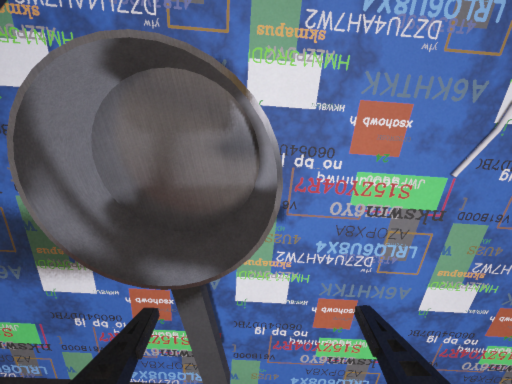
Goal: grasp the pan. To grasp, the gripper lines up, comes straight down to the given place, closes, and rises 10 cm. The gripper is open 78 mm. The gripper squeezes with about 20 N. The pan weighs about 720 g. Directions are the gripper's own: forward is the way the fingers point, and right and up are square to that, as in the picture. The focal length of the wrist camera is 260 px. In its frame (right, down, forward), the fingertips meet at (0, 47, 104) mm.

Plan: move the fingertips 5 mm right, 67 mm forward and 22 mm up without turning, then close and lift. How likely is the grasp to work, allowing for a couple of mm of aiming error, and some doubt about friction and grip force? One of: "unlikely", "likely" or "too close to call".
unlikely

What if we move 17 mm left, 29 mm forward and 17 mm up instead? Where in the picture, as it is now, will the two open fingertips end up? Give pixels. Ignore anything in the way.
(138, 236) and (301, 234)

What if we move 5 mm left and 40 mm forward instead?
(174, 252) and (318, 251)

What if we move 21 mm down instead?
(166, 348) and (347, 346)

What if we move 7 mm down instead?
(162, 324) and (352, 322)

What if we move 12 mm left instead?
(130, 311) and (325, 309)

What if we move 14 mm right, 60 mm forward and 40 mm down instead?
(219, 284) and (335, 283)
